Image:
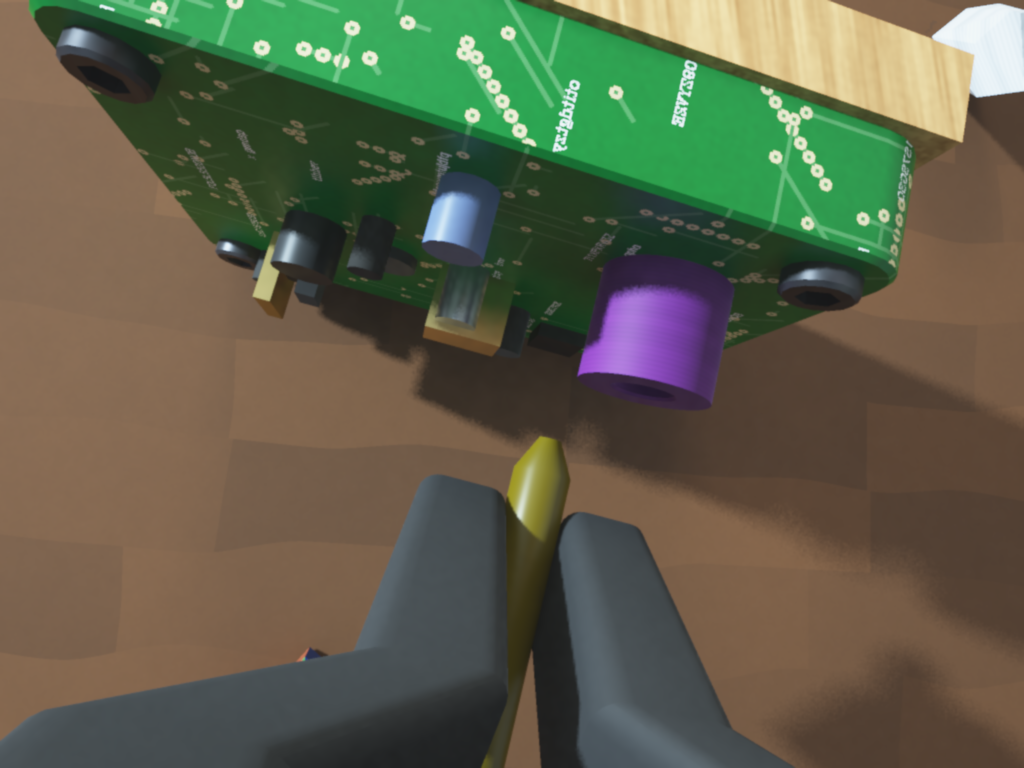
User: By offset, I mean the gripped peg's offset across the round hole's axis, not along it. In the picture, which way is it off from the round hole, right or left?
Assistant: left
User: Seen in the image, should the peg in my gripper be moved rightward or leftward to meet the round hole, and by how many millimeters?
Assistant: Rightward, 7.7 mm
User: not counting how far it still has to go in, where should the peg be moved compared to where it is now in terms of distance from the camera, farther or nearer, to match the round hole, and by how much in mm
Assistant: nearer, 1.4 mm
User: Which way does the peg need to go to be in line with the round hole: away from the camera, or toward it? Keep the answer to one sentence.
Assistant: It needs to go toward the camera.
